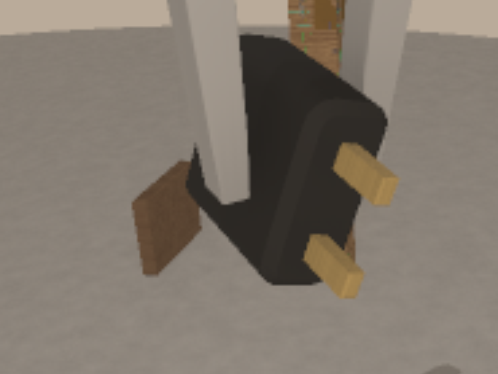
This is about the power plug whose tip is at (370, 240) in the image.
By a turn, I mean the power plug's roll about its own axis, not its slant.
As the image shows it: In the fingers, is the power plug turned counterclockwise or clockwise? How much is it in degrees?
18° clockwise

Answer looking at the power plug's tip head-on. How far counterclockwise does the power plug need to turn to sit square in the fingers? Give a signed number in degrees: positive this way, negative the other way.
18

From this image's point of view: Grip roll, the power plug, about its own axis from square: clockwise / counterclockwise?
Clockwise
